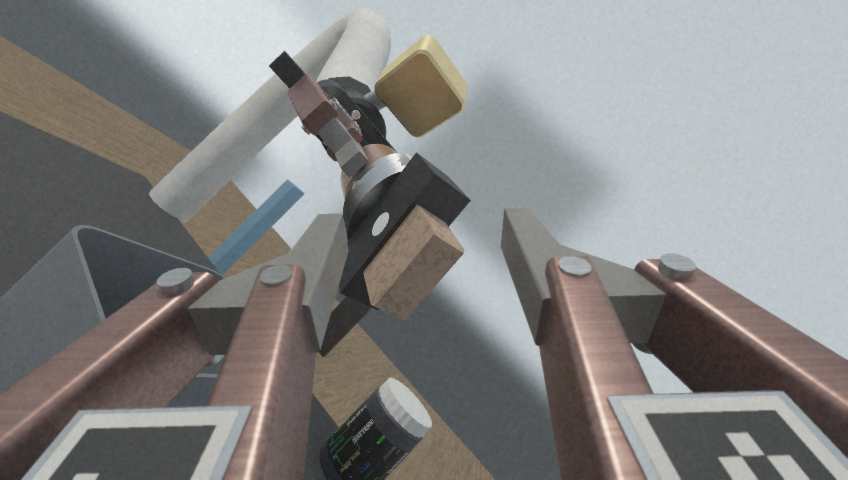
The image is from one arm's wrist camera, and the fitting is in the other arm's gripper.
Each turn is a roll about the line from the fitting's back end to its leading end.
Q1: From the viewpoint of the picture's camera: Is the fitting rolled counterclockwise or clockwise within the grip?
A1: counterclockwise
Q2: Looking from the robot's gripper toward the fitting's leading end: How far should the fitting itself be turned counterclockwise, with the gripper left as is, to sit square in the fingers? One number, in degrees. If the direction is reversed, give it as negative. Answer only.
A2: +13
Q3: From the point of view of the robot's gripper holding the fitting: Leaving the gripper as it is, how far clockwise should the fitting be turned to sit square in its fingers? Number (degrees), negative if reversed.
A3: -13
